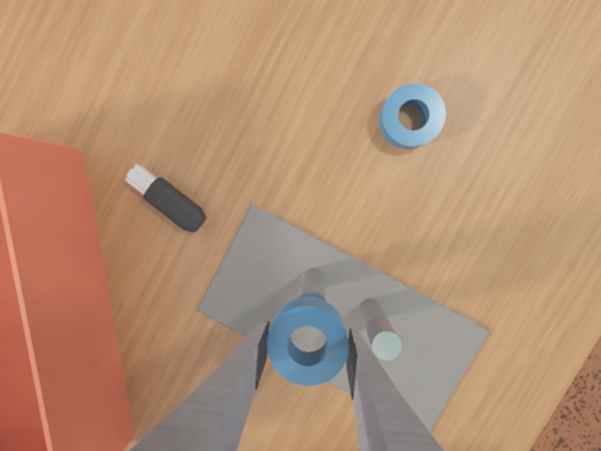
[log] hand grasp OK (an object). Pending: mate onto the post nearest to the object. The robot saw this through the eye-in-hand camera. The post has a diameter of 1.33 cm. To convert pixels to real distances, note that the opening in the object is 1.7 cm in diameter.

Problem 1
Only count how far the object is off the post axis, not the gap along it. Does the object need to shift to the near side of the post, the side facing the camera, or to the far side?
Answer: near
